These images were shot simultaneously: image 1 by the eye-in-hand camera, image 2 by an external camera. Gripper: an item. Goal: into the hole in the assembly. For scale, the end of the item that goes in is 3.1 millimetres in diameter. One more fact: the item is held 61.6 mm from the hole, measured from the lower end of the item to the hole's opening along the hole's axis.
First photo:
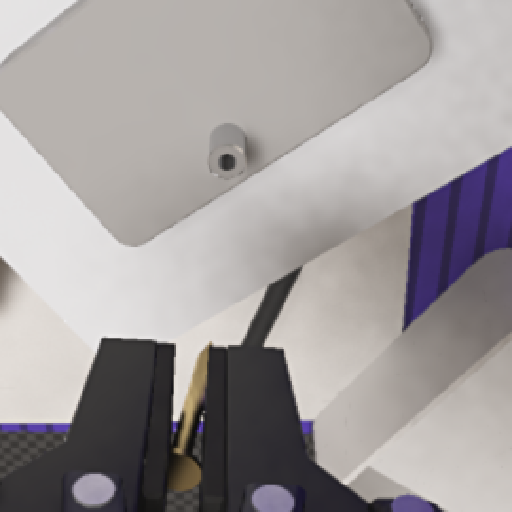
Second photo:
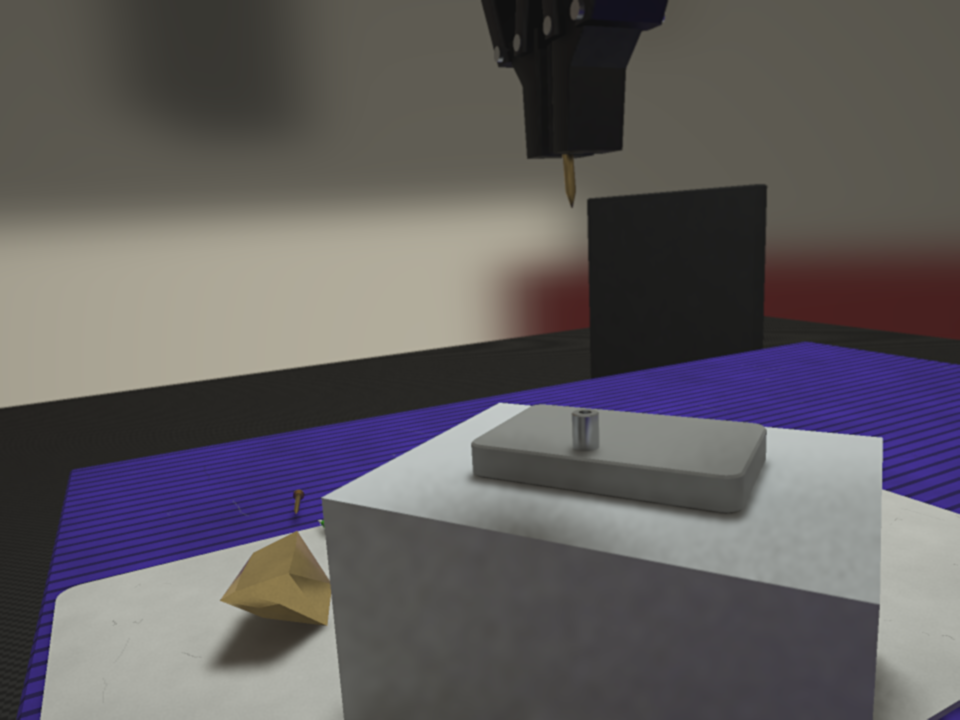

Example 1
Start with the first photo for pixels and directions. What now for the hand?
Tilt the item's rear end 7 degrees to the right, pivoting on its tip. Shift the item 1.5 mm to the right and 1.9 mm toward the viewer. Then guide it straight in.
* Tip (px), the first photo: [211, 342]
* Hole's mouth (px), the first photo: [227, 162]
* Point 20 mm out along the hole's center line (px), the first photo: [225, 207]
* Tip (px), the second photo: [572, 207]
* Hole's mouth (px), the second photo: [585, 412]
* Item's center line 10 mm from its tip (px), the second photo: [569, 173]
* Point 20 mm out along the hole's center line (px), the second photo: [583, 348]
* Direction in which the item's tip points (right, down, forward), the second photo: [0.09, 0.99, 0.07]
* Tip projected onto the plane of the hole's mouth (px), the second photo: [577, 411]
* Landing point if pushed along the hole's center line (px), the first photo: [219, 169]
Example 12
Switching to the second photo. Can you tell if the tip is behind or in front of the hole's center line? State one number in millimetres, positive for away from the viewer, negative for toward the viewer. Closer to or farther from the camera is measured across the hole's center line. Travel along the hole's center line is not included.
0.4
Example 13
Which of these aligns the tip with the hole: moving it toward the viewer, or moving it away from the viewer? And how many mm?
Toward, 0.4 mm
